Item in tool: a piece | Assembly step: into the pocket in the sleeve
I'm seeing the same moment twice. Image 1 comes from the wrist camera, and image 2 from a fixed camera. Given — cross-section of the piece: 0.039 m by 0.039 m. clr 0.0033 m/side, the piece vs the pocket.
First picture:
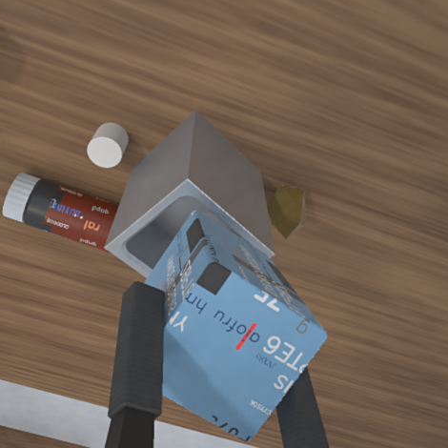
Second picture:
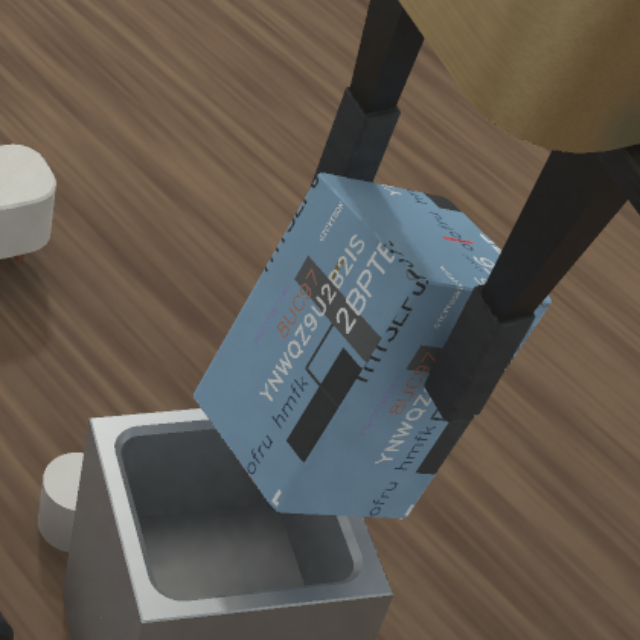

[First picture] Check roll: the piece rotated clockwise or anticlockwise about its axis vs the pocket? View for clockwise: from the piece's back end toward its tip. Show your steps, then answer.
Across its tip, its midline runs from [181, 307] to [232, 233]
Matched to the pocket, that would run from [175, 302] to [239, 238]
So it's rolled about 11° anticlockwise
So: Anticlockwise
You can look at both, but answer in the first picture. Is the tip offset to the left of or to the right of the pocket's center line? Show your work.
Tip at [207, 270], pocket at [188, 251]
Gap along the axis ≈ 17.8 mm
Pushed straight in, it lands at [208, 242]
Its miss has a component of 19.1 px to the right
Scale that way ≈ 2.17 px/mm
Offset = 19.1 / 2.17 = 8.8 mm
So: Right
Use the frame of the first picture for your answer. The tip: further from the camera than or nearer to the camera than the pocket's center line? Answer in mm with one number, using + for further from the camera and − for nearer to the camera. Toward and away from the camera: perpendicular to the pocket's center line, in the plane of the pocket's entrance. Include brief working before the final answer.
The first picture: tip at [207, 270], pocket at [188, 251]
The second picture: tip at [298, 456], pocket at [235, 502]
Let g be the gap along the axis, d the offset away from the first picture's camera, and s the offset to the right in the first picture
s ≈ 8.8 mm
In the first picture it looks 7.1 mm out along the axis: 0.68 g + 0.73 d - 0.03 s = 7.1
In the second picture it looks 13.4 mm out along the axis: 0.62 g - 0.73 d - 0.27 s = 13.4
Solving: g = 17.8 mm, d = -6.5 mm
So: -6.5
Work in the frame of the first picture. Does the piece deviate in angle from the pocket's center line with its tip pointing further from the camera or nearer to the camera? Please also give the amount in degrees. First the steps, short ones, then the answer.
If it were straight, the piece would be seen about 46° from end-on
It's seen about 23° from end-on
Its back end leans 46 - 23 = 23° nearer to the camera, so its tip points further from the camera
So: Further, 23°
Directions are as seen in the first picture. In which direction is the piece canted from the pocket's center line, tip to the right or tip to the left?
Left
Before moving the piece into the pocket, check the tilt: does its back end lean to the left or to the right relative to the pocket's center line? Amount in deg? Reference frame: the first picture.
Right, 6°
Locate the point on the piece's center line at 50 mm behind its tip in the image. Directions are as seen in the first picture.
[225, 336]
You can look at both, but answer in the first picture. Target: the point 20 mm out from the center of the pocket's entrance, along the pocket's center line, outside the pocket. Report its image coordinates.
[185, 284]
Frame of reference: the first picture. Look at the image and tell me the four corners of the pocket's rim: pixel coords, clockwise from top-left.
[120, 248], [187, 194], [258, 254], [188, 298]
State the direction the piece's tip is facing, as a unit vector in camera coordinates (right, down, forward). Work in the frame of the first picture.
[-0.05, -0.14, 0.99]
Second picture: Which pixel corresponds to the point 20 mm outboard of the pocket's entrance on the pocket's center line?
[250, 446]
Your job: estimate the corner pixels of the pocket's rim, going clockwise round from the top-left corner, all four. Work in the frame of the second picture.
[117, 433], [302, 416], [361, 575], [161, 597]
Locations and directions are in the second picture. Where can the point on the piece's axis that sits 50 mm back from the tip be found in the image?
[411, 273]
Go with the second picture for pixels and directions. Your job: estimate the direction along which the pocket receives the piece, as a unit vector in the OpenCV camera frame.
[-0.07, 0.70, 0.71]
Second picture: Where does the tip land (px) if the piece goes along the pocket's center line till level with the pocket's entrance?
[283, 504]
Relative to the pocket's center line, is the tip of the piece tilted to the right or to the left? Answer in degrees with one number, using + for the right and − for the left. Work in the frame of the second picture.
-13
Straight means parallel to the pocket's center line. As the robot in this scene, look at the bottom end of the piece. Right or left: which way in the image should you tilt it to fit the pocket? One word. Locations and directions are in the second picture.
right
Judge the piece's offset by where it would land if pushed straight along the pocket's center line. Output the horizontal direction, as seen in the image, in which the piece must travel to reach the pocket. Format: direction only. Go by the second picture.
left
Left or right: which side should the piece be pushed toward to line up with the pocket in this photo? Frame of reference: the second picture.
left
